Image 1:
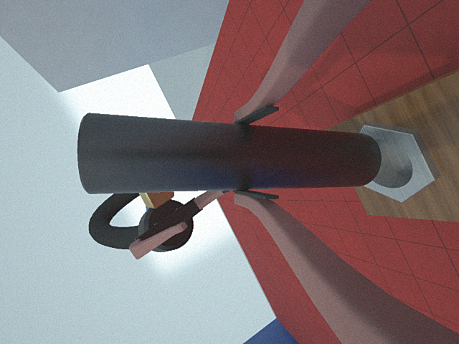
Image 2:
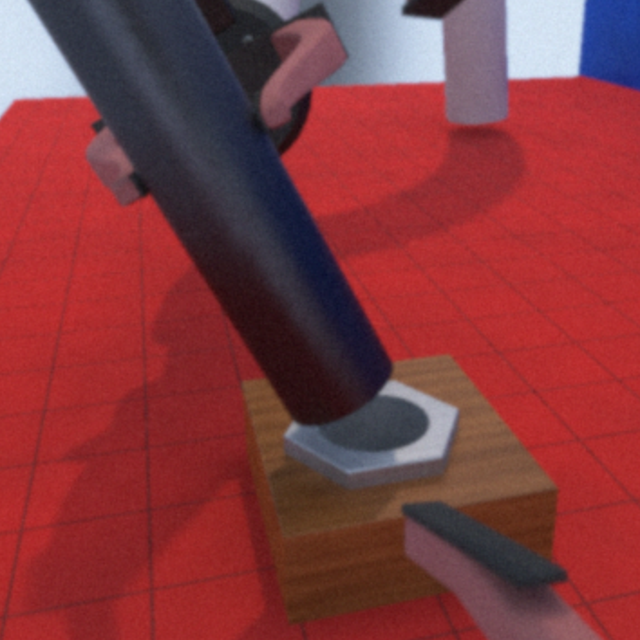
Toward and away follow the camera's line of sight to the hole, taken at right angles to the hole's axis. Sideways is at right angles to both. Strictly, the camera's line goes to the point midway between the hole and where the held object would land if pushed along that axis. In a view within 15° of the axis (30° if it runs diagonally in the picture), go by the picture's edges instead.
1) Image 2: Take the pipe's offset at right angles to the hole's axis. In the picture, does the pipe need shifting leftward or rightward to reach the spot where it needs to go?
It needs shifting rightward.

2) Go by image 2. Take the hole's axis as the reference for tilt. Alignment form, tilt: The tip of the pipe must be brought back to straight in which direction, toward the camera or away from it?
The tip must be brought back 2° toward the camera.

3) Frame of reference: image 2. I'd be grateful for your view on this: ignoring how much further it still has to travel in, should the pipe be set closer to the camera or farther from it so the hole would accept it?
farther

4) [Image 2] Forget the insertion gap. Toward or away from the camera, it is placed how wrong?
Too much toward the camera

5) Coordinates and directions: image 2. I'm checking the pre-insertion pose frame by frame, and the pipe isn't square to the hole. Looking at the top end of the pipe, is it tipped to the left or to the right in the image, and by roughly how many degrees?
To the left, about 26°

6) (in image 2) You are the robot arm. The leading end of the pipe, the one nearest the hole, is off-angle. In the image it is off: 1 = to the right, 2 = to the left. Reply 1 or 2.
1

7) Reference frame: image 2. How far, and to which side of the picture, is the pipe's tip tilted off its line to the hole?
26° to the right
